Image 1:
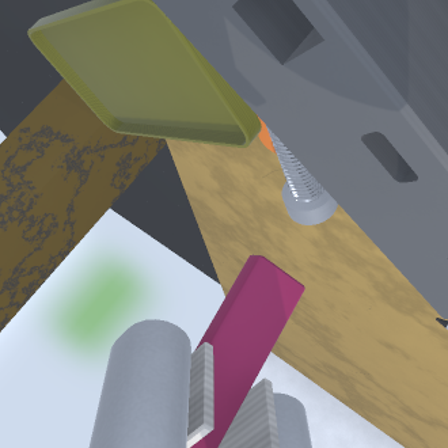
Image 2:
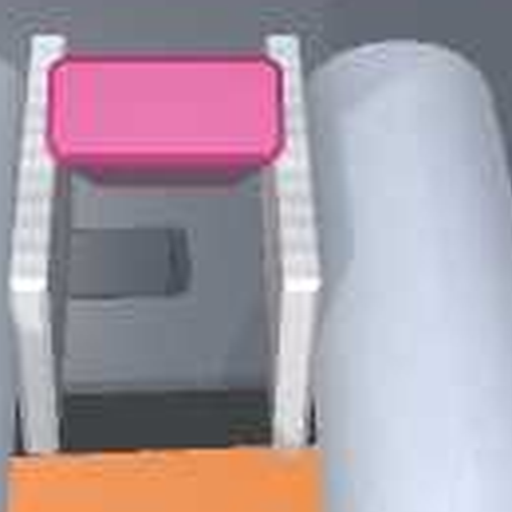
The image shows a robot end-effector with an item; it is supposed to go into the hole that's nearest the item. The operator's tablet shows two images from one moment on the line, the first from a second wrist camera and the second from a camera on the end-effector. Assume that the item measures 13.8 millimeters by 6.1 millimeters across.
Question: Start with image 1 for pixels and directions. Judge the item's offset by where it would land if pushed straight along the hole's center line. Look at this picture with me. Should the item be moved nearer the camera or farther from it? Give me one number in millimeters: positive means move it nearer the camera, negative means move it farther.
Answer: +9 mm
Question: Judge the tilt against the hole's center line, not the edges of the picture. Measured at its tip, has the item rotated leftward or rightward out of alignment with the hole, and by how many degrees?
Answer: Leftward, 7°
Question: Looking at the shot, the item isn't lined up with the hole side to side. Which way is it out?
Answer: Left
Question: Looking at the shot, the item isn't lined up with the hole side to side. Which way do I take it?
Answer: Right
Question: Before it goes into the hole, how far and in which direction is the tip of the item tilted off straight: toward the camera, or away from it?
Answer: 4° toward the camera
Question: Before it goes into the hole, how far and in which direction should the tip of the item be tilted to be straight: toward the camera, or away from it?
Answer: 4° away from the camera
